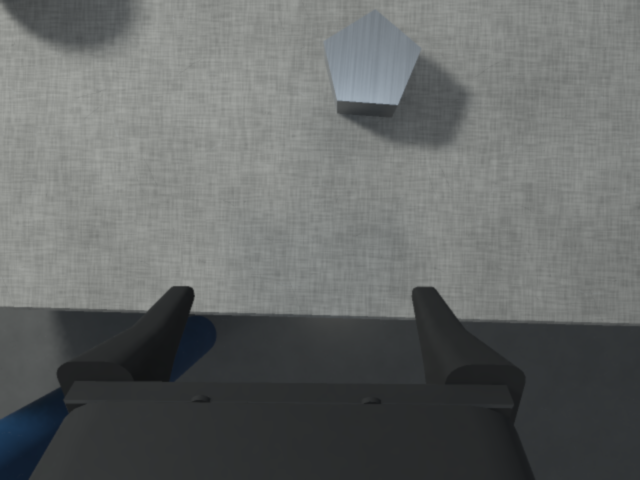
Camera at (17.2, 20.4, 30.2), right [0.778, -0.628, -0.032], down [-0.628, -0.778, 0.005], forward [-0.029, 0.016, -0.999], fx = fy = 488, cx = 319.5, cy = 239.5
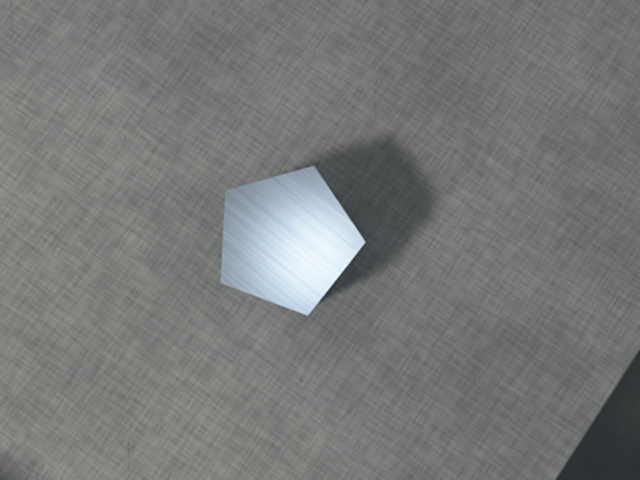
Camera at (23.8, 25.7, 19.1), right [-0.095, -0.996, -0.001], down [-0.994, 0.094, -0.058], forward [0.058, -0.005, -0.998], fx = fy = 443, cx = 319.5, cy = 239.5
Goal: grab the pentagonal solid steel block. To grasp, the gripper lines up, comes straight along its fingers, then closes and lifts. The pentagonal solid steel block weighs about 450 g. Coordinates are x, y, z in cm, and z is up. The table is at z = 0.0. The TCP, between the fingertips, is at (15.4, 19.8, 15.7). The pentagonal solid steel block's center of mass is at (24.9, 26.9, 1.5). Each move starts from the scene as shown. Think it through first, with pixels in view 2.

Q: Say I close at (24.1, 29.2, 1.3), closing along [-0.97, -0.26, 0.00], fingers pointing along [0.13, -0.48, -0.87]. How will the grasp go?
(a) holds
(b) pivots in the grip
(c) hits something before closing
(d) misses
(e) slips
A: Open fingertips: (206, 191) and (262, 343)
Their height above the table: 1.3 cm
Way in: clear.
The fingers overlap it by 1.2 cm from their tips.
They meet a corner or a slope.
That's too steep for friction to hold.
Answer: e

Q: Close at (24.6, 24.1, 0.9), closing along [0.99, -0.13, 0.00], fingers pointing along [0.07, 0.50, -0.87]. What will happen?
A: Open fingertips: (354, 323) and (360, 166)
Their height above the table: 0.9 cm
Way in: clear.
The fingers overlap it by 0.7 cm from their tips.
They meet a corner or a slope.
That's too steep for friction to hold.
Answer: It slips out as the fingers close.

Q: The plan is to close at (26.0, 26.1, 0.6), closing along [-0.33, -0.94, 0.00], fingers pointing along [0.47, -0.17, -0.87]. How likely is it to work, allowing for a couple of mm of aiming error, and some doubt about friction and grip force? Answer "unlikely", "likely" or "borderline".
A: Open fingertips: (231, 195) and (381, 233)
Their height above the table: 0.6 cm
Way in: clear.
The fingers overlap it by 2.8 cm from their tips.
Width at the pads: 5.4 cm
Once gripped, the pads press on it head-on.
Weight: about 450 g
Center of mass: (289, 241)
The pads can hold that.
Answer: likely
